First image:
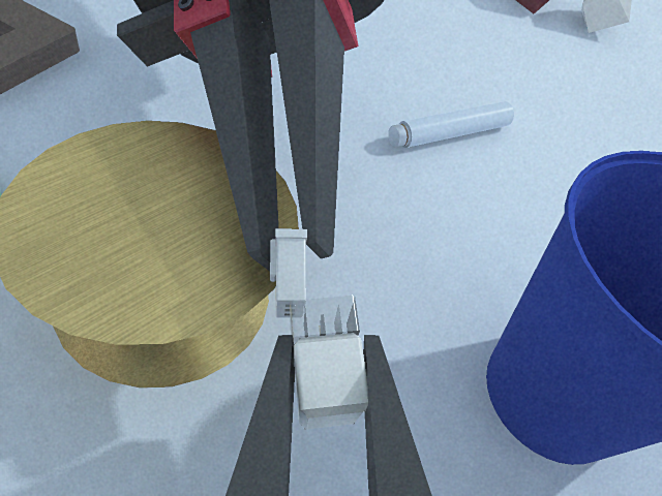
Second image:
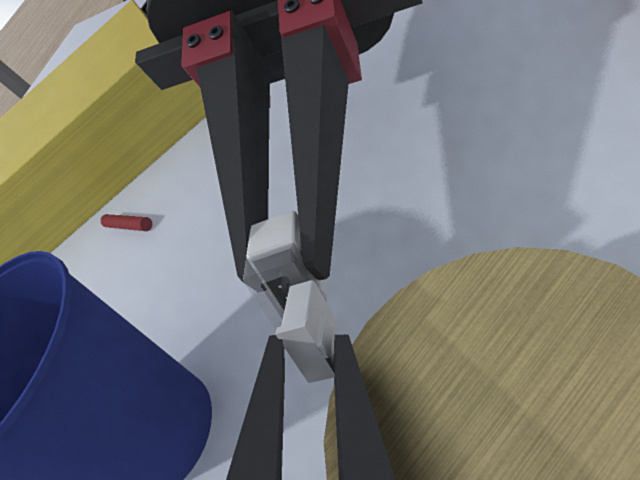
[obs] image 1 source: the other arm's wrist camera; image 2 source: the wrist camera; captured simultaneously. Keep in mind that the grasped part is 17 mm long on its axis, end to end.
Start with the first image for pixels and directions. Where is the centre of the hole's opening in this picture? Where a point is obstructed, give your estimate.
[320, 314]
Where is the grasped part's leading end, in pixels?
[289, 310]
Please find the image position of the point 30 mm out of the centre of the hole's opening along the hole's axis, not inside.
[307, 200]
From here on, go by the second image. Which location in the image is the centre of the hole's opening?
[286, 302]
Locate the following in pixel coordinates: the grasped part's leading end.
[314, 305]
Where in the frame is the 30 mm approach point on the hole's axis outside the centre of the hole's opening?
[282, 400]
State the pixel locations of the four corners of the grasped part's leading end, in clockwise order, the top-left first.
[288, 286], [313, 278], [339, 323], [315, 329]
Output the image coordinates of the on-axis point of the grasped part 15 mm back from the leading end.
[307, 349]
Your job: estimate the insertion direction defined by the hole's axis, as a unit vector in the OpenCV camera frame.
[-0.02, -0.61, 0.79]
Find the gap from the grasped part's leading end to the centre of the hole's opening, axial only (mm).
2.2 mm
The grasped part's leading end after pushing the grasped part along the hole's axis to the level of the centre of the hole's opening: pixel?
[314, 298]
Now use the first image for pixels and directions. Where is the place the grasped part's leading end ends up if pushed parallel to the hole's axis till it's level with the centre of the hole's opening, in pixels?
[290, 319]
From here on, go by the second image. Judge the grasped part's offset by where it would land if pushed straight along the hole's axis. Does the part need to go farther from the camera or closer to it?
Farther from the camera, by 1.2 mm.
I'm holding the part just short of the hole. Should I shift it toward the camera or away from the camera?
I should shift it away from the camera.
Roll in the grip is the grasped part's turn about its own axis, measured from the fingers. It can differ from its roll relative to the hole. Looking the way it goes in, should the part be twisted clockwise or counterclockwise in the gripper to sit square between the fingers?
It should be twisted clockwise in the gripper.
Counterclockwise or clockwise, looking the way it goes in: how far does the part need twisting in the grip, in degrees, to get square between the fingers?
clockwise, 25 degrees
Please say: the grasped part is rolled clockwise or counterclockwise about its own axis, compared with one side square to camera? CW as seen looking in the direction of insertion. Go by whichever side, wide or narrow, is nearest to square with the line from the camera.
counterclockwise
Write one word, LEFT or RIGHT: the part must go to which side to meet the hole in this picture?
LEFT
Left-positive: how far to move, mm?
7.0 mm
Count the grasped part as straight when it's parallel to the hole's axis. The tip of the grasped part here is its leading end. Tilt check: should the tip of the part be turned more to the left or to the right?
left
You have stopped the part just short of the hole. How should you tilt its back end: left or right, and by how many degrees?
Right, 7°
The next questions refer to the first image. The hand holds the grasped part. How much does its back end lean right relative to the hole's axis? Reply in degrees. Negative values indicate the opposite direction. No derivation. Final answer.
6
